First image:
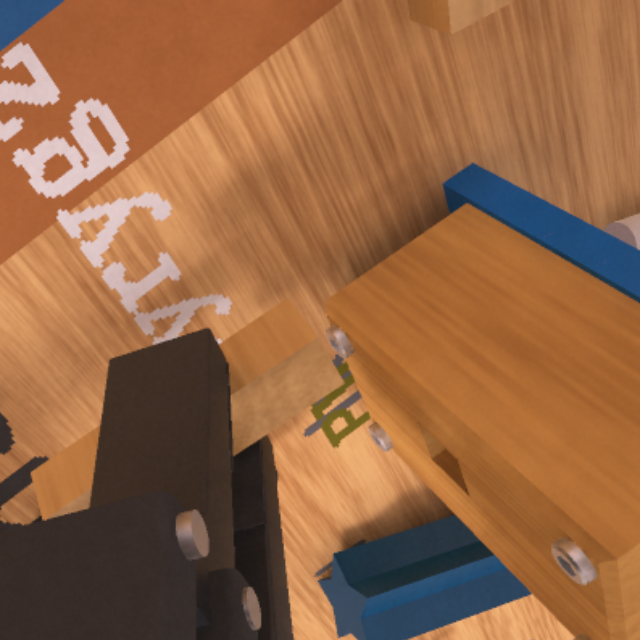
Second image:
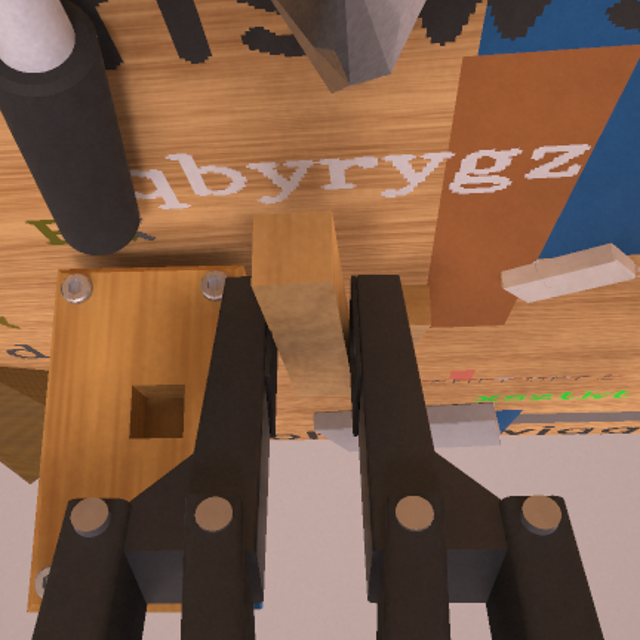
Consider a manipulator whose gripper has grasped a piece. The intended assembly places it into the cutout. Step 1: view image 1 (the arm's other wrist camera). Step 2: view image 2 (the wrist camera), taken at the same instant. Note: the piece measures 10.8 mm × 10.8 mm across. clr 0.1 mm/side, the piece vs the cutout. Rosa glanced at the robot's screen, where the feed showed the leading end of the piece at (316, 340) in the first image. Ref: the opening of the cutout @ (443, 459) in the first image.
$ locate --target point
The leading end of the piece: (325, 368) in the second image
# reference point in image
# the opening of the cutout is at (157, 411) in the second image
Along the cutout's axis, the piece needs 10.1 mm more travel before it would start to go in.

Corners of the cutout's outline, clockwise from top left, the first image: (417, 421), (457, 459), (469, 496), (431, 458)
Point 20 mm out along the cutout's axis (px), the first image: (347, 525)
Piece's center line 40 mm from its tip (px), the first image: (98, 485)
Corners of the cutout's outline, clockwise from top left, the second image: (132, 385), (185, 384), (183, 438), (129, 438)
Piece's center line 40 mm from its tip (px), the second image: (299, 274)
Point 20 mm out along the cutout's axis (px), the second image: (132, 390)
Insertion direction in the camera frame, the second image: [0.05, 0.28, 0.96]
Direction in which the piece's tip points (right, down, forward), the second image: [0.13, 0.38, 0.92]
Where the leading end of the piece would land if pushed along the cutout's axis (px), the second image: (326, 380)
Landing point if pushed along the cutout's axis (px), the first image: (372, 301)
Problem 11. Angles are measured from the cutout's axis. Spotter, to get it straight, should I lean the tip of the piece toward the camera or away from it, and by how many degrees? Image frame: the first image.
Away from the camera, 7°
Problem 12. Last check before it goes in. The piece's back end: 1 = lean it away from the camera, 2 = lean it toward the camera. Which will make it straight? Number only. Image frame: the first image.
2
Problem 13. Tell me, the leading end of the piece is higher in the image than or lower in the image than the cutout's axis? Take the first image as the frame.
Higher
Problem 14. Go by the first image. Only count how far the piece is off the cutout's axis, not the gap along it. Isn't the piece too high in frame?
Yes
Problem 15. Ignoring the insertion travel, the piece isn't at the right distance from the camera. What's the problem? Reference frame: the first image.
It's too close to the camera.
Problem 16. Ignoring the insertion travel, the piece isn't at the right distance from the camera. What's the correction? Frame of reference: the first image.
Move it farther from the camera.
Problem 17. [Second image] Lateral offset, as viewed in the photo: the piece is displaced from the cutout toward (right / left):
Right
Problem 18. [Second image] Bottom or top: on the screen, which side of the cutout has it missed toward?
top
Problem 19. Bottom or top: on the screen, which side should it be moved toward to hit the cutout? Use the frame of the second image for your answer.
bottom
